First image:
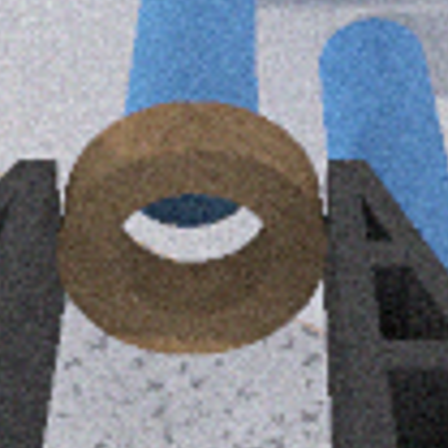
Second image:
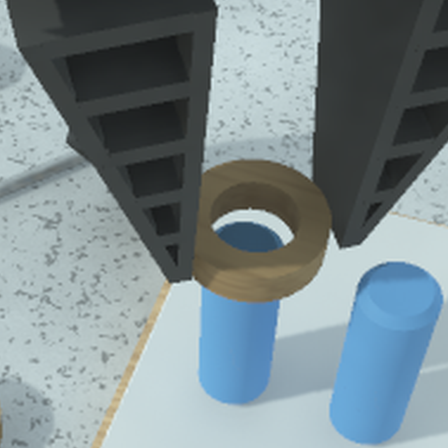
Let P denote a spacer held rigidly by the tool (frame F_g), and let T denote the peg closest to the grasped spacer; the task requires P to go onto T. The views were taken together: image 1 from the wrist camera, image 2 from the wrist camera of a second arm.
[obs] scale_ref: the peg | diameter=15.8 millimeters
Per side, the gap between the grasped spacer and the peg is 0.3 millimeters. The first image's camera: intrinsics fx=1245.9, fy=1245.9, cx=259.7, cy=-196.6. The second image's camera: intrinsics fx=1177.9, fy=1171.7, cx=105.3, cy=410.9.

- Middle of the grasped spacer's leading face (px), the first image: (193, 203)
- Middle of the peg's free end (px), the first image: (186, 183)
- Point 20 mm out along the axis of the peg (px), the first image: (177, 326)
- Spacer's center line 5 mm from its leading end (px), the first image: (193, 236)
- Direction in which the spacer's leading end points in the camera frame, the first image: [-0.04, -0.41, 0.91]
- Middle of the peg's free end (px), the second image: (245, 247)
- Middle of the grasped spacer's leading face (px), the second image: (251, 243)
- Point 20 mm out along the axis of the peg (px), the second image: (251, 176)
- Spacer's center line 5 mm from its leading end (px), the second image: (253, 226)
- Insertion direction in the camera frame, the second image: [0.05, 0.50, 0.86]
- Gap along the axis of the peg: 2 mm
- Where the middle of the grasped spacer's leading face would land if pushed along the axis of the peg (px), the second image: (250, 250)
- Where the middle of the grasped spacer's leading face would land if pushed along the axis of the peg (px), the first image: (194, 189)
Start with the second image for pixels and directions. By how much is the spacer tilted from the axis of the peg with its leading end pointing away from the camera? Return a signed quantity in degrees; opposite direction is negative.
0
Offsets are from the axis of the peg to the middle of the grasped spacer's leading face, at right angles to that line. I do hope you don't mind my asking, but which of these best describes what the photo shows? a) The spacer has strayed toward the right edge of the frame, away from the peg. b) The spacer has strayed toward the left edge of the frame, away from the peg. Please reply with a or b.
a
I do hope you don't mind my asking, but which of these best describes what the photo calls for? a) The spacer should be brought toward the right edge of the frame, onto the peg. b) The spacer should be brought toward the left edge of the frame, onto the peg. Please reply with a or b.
b
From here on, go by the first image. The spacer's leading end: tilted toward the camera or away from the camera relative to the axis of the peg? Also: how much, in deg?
1 degree toward
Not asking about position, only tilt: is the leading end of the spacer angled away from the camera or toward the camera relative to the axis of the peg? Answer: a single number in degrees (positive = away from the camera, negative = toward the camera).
-1
